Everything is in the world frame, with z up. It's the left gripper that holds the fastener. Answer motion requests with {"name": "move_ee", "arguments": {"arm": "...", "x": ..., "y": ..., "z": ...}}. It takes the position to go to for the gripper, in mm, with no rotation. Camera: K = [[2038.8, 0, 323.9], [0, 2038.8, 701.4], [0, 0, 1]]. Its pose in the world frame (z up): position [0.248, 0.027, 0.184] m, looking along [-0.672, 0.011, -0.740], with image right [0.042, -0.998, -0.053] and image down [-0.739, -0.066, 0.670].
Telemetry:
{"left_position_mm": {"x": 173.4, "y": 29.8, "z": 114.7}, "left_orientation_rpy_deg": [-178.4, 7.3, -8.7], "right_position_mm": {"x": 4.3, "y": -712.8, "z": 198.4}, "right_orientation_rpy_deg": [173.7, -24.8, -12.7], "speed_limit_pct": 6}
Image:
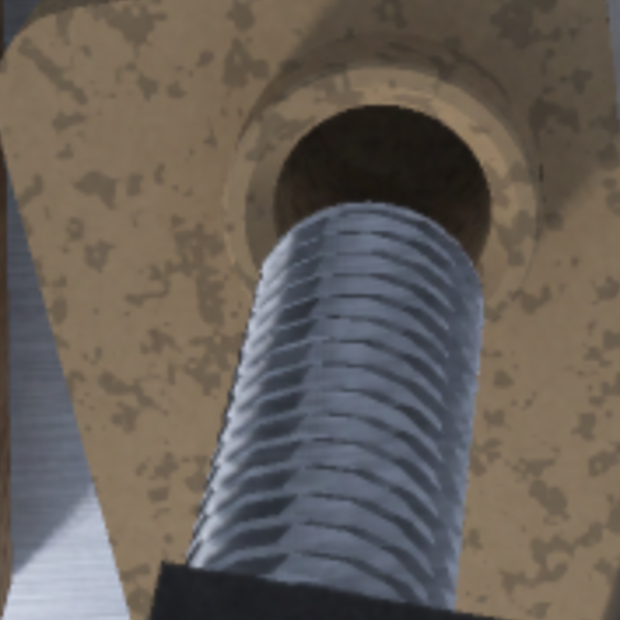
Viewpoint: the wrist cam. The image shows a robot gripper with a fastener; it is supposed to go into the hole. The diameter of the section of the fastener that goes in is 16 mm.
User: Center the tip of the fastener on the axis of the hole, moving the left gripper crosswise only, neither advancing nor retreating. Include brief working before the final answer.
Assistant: Now at {"x": 173.4, "y": 29.8, "z": 114.7}
Move by {"x": -1.6, "y": 0.3, "z": 0.2}
x: 173.4 - 1.6 = 171.8
y: 29.8 + 0.3 = 30.1
z: 114.7 + 0.2 = 114.9
Final answer: {"name": "move_ee", "arguments": {"arm": "left", "x": 171.8, "y": 30.1, "z": 114.9}}
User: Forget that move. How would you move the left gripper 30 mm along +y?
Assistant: {"name": "move_ee", "arguments": {"arm": "left", "x": 173.4, "y": 59.8, "z": 114.7}}
